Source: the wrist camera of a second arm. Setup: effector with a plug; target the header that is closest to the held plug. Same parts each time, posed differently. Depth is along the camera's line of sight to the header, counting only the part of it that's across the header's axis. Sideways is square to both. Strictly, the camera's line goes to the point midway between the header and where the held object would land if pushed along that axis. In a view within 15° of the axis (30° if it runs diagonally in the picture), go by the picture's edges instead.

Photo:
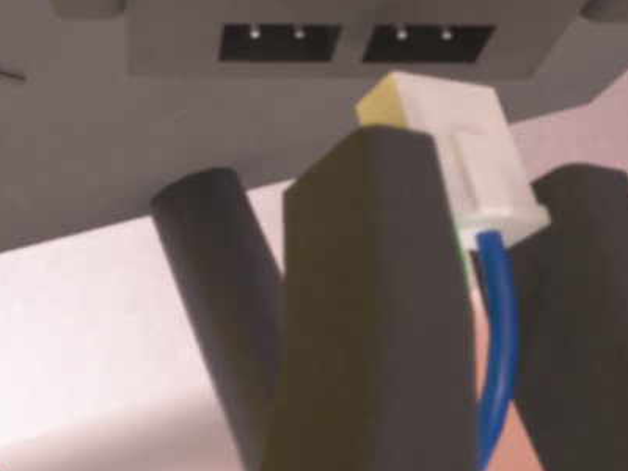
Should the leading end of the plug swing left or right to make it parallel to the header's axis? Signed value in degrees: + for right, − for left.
3

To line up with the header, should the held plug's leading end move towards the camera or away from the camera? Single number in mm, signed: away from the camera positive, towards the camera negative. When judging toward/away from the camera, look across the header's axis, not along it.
-0.5

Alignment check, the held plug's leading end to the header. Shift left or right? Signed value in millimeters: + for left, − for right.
-1.9
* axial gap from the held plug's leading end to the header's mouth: 7.2 mm

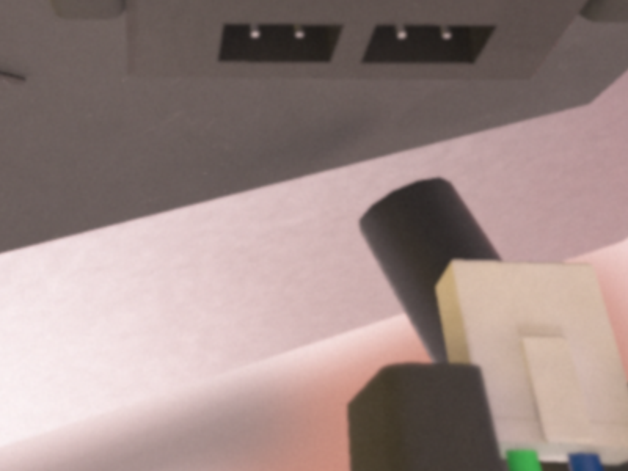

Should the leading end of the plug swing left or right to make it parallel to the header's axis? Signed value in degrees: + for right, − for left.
-2

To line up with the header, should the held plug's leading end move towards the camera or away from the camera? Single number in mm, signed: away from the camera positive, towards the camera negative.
-5.6

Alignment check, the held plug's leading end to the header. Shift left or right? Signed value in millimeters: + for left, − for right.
2.6
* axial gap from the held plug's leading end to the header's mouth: 29.4 mm

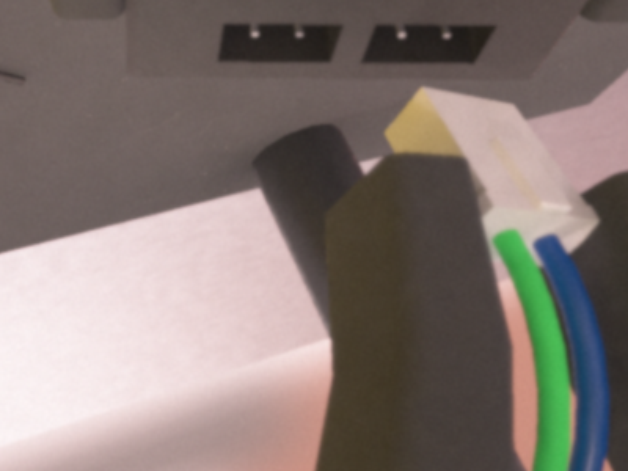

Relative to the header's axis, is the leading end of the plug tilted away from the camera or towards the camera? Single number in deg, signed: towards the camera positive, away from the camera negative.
-7

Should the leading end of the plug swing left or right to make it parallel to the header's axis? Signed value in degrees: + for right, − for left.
15

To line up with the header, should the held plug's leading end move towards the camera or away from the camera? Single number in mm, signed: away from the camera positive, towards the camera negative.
-2.8

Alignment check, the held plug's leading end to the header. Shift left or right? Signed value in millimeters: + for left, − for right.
0.3
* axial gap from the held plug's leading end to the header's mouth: 9.6 mm

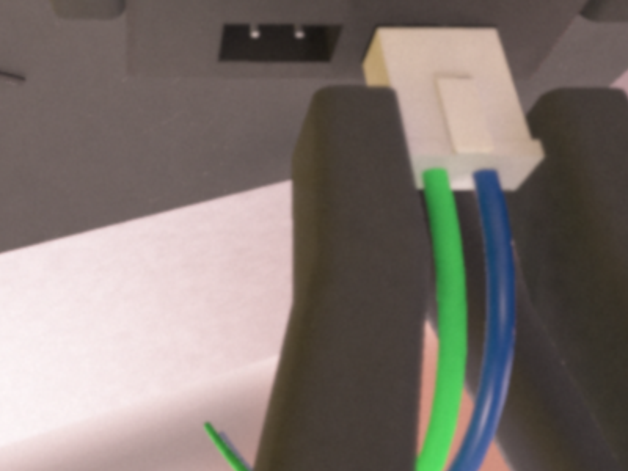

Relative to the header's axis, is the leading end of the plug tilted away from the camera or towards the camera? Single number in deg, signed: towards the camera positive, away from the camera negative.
0

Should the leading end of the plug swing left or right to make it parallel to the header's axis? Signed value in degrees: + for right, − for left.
0

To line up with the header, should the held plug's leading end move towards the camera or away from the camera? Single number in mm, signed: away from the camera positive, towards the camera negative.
0.0

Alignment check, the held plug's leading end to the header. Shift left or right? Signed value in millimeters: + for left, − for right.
0.0
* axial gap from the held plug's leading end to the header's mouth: 0.2 mm

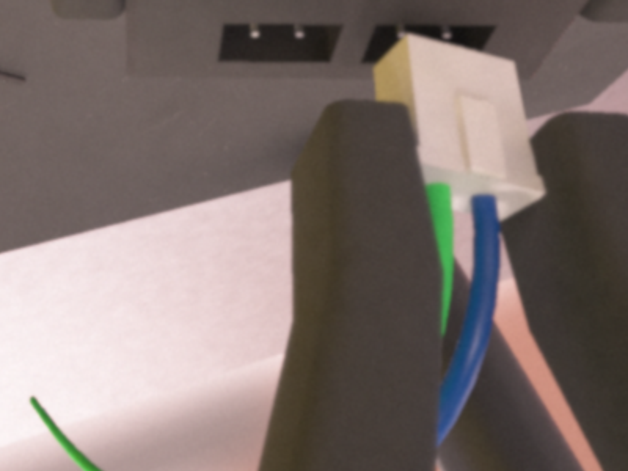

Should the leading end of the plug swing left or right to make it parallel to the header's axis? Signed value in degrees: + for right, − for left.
-5

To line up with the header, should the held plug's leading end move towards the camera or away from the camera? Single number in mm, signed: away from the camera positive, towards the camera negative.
-0.9

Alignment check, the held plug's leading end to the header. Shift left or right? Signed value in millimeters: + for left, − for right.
1.3
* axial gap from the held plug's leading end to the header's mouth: 2.7 mm

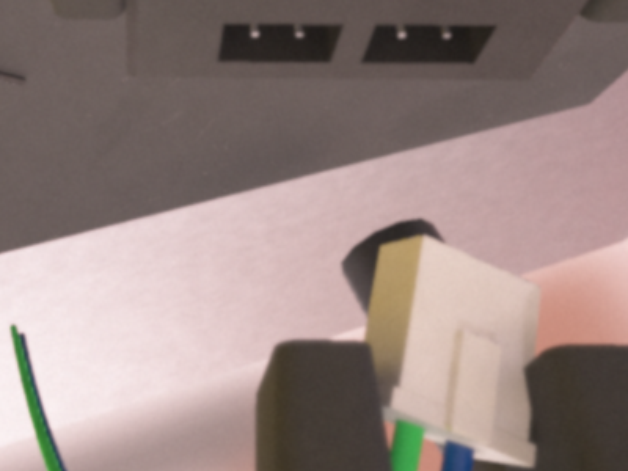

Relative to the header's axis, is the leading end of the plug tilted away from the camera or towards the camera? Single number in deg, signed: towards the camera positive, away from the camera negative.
0

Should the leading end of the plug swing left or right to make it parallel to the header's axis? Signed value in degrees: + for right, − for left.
-19

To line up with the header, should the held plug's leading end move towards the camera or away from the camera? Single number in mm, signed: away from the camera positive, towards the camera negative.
-1.8

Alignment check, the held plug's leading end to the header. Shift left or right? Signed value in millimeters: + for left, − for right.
-2.5
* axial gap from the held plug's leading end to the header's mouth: 28.8 mm
